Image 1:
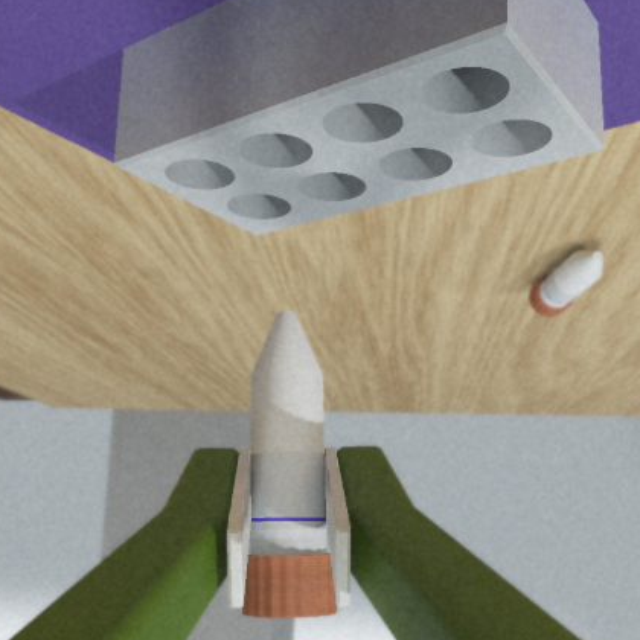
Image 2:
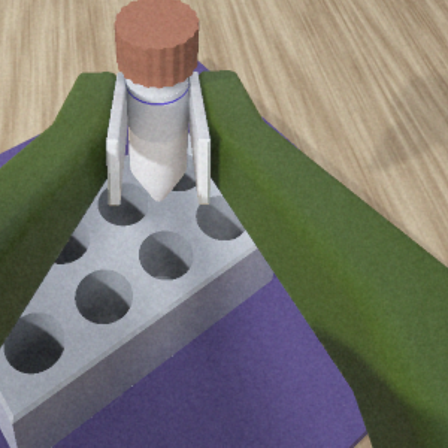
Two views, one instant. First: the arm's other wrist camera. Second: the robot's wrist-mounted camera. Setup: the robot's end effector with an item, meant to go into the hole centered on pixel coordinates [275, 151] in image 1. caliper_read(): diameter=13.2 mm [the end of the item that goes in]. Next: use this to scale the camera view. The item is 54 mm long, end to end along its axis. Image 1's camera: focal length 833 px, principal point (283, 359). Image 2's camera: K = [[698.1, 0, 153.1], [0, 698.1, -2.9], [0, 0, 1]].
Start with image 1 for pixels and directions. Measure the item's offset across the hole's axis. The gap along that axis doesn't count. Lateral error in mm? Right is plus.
3.3 mm

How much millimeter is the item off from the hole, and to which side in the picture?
3.3 mm to the right

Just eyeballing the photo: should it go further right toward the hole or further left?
It should go further left.

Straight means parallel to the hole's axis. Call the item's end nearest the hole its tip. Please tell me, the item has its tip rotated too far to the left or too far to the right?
Too far to the left.

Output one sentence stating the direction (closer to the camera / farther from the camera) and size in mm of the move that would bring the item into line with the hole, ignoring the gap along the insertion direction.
Move it 7.1 mm farther from the camera.

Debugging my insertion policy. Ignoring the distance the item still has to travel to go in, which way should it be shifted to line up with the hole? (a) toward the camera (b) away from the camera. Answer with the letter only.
b

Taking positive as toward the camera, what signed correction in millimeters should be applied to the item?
-7.1 mm
